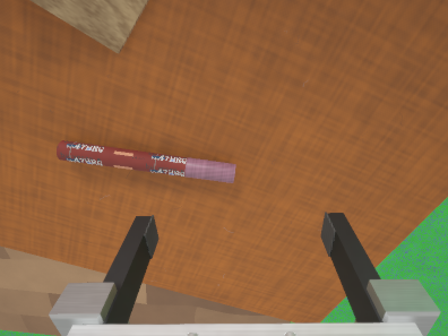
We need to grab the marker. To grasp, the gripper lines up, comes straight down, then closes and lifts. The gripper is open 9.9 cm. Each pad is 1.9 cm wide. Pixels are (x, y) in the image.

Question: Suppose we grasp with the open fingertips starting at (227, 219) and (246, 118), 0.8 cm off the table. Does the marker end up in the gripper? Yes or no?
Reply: Yes
